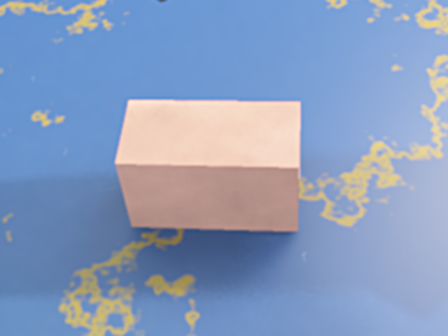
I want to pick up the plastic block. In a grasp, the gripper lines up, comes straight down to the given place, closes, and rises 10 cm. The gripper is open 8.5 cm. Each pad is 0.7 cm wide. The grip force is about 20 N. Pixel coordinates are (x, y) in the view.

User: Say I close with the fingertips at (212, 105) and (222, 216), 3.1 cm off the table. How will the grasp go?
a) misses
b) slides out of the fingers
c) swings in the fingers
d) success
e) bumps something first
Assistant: d
